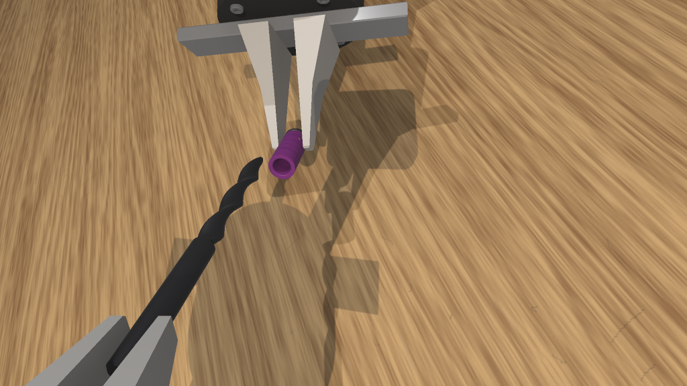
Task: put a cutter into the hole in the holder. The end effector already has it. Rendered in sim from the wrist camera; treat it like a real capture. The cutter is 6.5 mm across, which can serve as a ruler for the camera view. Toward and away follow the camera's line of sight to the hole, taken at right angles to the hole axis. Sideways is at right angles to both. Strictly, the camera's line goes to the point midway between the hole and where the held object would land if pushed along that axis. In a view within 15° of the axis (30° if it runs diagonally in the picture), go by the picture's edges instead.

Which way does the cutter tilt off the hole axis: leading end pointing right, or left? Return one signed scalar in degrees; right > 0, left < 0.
0
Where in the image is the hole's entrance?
(281, 167)
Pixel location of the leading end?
(257, 163)
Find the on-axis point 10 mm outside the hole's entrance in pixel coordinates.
(274, 180)
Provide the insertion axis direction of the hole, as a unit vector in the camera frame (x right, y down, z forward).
[0.13, -0.53, 0.84]
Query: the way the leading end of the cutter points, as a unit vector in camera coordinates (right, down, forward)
[0.13, -0.53, 0.84]
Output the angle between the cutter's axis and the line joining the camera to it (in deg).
34°
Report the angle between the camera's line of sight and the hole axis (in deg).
32°
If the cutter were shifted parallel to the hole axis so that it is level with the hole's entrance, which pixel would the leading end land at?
(259, 161)
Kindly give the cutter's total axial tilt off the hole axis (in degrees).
0°
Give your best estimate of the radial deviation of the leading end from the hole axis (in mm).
9 mm
